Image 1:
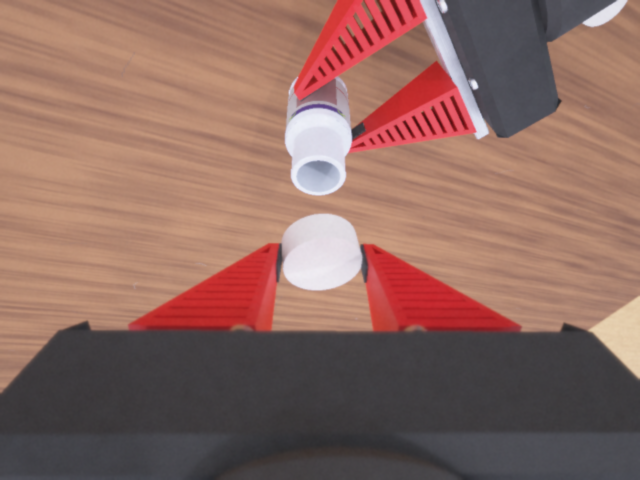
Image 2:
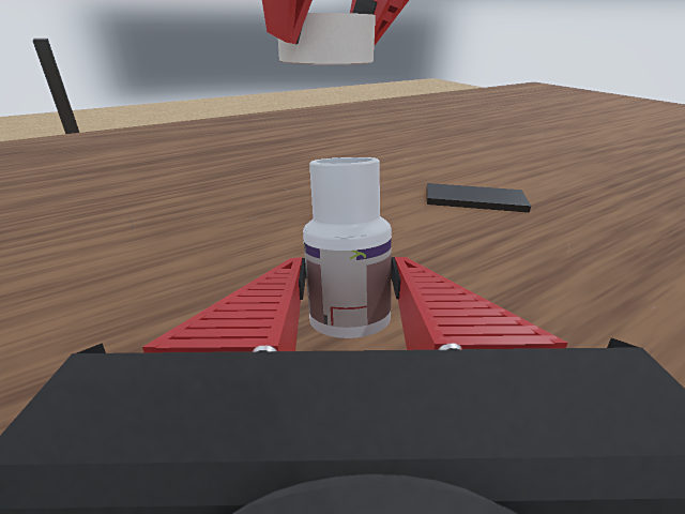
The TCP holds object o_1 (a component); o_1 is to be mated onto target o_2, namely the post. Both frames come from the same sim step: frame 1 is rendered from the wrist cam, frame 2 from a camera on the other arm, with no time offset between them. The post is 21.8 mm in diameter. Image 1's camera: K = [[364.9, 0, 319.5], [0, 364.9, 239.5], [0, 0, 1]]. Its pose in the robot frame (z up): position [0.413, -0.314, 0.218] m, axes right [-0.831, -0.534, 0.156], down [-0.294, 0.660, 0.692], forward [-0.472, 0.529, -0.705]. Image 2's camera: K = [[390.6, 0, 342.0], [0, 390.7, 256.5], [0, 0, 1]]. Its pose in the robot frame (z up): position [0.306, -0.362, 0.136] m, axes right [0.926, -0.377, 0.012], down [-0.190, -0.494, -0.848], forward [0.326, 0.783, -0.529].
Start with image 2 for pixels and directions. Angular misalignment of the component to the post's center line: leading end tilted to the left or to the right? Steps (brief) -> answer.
Leading end at (326, 61)
10 mm back along its center line: (326, 21)
If it were straight, that would be at (324, 22)
The difference has a component of 1.6 px to the right
At about 3.51 px/mm, that's 1.6 / 3.51 = 0.5 mm
Its tail end leans asin(0.5 / 10) = 3° that way, so its leading end points to the left
=> left
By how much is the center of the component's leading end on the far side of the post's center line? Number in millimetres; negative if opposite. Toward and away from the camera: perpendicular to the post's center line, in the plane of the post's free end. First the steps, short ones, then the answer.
Image 2: leading end at (326, 61), post at (344, 160)
Image 1: leading end at (318, 241), post at (318, 177)
Let g be the gap along the axis, d the offset away from image 2's camera, and s the offset to the right in image 2
s ≈ -4.2 mm
In image 2 it looks 28.5 mm out along the axis: 1.0 g + 0.09 d = 28.5
In image 1 it looks 0.2 mm across the axis (right is positive): -0.81 d - 0.58 s = 0.2
Solving: g = 28.3 mm, d = 2.8 mm
=> +2.8
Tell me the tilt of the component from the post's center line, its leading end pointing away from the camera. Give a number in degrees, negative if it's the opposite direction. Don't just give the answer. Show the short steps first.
If it were straight, the component would be seen about 97° from end-on
It's seen about 87° from end-on
Its tail end leans 97 - 87 = 10° nearer to the camera, so its leading end points further from the camera
=> +10
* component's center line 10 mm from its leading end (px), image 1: (322, 262)
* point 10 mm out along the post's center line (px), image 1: (318, 195)
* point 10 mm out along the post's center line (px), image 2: (343, 126)
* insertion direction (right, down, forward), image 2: [0.04, 0.94, 0.33]
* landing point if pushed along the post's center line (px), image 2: (331, 160)
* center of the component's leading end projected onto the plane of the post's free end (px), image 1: (318, 185)
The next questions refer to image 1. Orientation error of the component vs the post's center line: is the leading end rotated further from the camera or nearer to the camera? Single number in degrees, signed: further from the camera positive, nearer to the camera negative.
+8
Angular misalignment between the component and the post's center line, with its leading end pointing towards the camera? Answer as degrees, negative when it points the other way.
-8
